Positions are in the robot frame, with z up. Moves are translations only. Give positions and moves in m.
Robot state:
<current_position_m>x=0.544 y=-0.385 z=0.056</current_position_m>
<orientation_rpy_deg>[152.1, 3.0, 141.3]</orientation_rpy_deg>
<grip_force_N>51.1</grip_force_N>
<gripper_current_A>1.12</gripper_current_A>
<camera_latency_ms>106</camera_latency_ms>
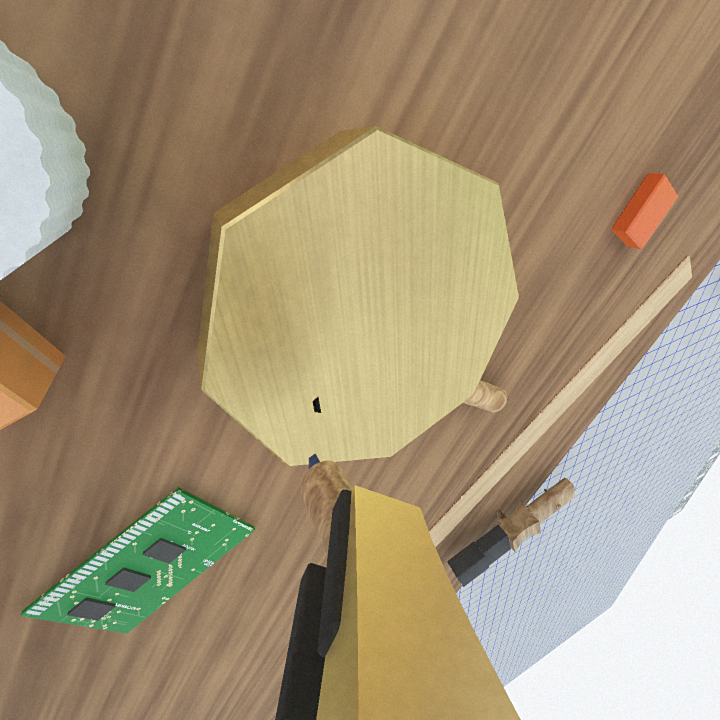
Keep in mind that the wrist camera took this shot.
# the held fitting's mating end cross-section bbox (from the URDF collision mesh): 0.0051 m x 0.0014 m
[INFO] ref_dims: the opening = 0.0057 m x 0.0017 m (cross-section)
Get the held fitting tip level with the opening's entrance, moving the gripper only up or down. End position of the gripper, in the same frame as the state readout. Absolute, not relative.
x=0.544 y=-0.385 z=0.039
